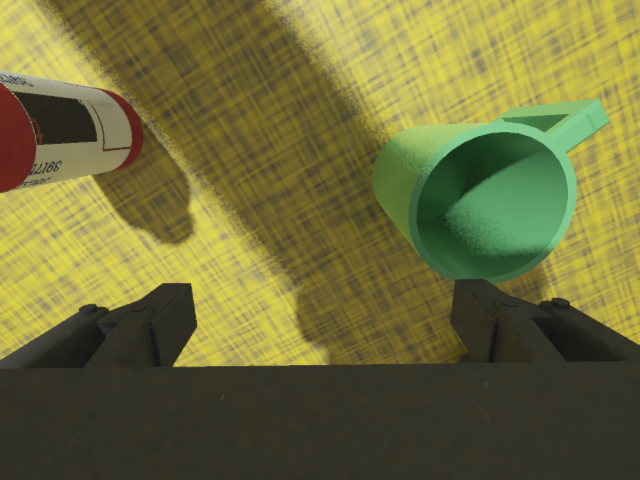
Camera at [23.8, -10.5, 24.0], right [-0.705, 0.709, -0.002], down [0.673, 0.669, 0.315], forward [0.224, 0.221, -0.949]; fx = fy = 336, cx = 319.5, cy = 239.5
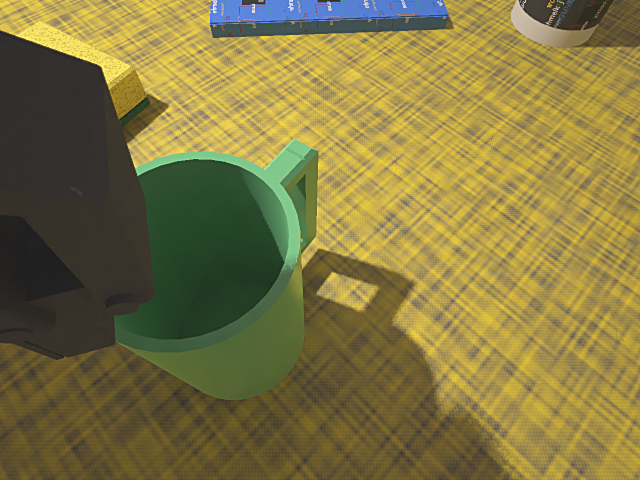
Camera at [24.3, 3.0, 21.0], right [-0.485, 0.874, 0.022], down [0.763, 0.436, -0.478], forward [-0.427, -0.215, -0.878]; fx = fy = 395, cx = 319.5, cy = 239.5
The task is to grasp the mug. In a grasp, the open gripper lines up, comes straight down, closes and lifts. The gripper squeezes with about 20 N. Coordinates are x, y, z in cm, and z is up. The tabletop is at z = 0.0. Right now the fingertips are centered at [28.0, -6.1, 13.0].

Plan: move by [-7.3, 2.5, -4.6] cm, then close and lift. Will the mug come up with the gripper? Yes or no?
Yes
